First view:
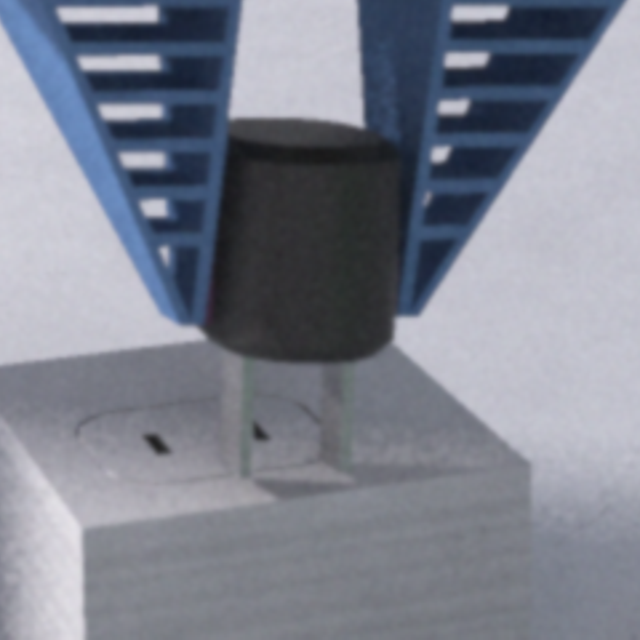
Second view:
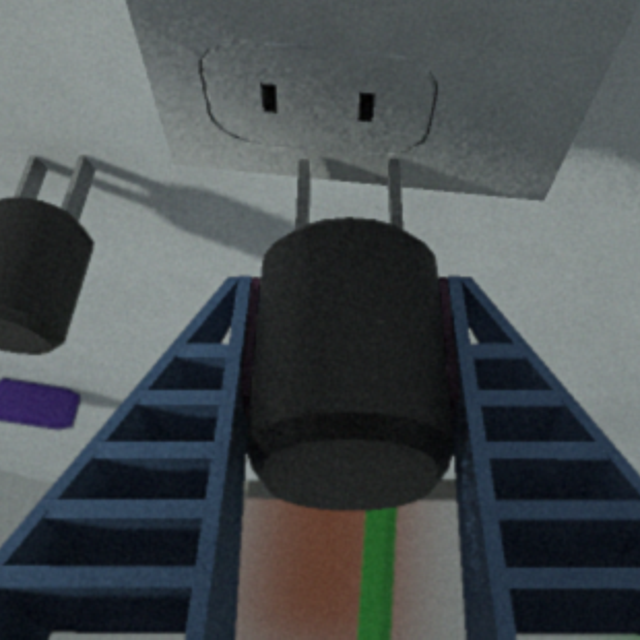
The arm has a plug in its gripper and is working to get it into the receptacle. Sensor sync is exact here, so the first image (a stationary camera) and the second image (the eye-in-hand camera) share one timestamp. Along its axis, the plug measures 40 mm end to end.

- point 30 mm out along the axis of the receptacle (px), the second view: (284, 337)
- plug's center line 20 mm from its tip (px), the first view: (291, 302)
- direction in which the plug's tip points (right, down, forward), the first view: [-0.03, 1.00, 0.04]
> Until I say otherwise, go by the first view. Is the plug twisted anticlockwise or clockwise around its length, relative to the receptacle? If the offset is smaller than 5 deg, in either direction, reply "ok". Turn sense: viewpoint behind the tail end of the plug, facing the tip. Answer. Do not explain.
ok
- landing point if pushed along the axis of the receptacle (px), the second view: (349, 164)
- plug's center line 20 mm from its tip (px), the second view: (349, 301)
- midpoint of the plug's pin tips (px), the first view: (285, 470)
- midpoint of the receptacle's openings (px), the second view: (317, 103)
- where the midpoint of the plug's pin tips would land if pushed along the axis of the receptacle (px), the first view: (285, 479)
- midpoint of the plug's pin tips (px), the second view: (349, 170)
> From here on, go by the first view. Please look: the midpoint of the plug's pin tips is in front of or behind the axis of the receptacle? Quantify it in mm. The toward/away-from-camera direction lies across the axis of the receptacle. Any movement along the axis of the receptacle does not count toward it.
in front, 12.8 mm
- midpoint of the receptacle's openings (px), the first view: (206, 437)
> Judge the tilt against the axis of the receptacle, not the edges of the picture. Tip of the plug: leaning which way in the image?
Left
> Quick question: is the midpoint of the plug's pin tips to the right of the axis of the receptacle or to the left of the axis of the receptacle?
right
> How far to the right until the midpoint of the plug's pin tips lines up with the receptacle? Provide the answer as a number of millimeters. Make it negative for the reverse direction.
-9.4
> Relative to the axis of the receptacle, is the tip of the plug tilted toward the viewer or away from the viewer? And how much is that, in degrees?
toward, 8 deg
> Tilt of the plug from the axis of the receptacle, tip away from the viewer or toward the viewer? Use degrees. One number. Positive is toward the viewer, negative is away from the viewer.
8
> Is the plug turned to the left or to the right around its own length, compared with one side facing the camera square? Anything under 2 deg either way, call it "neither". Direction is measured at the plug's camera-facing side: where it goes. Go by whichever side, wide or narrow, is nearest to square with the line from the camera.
right
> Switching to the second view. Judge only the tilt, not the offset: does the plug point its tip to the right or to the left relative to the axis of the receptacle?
left
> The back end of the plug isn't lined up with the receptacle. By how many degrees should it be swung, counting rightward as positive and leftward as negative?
-5°
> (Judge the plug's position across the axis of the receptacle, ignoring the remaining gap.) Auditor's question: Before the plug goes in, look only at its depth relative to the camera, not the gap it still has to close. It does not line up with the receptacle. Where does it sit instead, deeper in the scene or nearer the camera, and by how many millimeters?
Deeper in the scene, 14.9 mm
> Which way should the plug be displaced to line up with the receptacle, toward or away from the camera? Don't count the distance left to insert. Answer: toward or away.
toward
